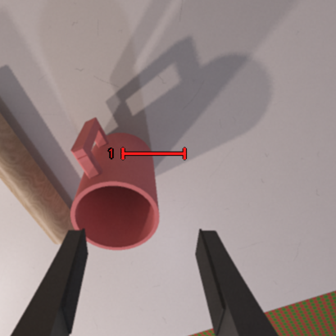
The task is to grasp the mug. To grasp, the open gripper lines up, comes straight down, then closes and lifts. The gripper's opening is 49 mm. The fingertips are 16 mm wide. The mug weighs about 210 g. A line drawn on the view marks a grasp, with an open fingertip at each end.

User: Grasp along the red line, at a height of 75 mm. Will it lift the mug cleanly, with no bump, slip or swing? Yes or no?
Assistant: No
